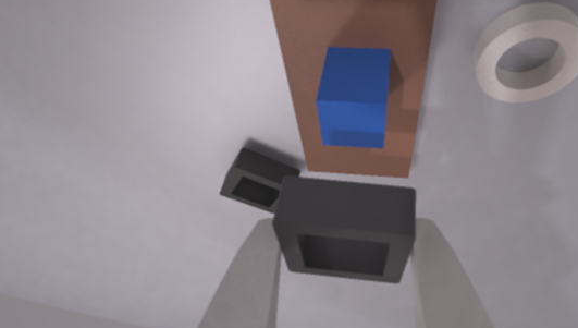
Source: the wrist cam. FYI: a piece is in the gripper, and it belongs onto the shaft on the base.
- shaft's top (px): x=351, y=126
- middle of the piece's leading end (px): x=348, y=213
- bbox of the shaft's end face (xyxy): [315, 100, 386, 148]
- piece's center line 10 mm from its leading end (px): x=344, y=244
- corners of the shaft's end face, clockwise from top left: x=315, y=100, x=386, y=103, x=383, y=148, x=322, y=145
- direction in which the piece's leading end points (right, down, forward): [0.11, -0.83, 0.55]
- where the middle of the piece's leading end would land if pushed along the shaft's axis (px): x=359, y=129
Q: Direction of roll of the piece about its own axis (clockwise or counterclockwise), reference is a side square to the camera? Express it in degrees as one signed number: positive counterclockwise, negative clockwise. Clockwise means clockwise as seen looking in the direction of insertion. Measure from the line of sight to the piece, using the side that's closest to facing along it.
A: 3
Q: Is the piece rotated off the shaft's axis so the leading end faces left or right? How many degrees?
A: 0°
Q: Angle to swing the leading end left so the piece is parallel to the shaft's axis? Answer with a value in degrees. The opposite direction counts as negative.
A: 0
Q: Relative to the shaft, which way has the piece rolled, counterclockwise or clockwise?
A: clockwise
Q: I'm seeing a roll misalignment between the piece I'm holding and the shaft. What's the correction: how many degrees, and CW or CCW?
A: 3° CCW
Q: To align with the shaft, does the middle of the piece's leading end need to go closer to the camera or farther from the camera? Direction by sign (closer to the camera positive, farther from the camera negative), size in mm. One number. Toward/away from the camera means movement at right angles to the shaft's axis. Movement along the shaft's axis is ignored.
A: 1.2
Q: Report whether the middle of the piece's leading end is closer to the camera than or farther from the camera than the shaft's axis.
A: farther
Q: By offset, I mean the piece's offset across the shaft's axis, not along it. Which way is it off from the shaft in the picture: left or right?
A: Right
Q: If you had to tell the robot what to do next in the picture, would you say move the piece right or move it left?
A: I'd say move it left.
